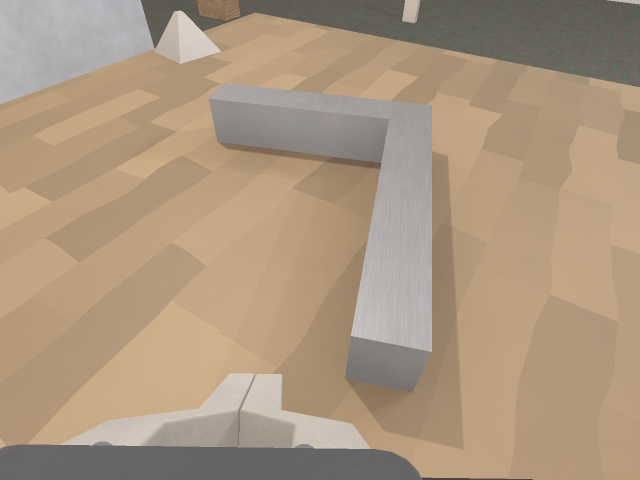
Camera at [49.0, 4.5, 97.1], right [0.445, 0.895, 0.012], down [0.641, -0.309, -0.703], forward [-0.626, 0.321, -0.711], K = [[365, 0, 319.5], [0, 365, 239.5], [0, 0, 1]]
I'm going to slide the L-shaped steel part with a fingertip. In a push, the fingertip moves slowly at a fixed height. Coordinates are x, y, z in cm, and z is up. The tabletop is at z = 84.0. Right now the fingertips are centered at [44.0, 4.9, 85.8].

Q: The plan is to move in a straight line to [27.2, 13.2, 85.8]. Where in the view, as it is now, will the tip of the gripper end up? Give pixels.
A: [288, 110]

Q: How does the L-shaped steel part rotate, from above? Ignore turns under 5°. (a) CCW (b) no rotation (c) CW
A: c
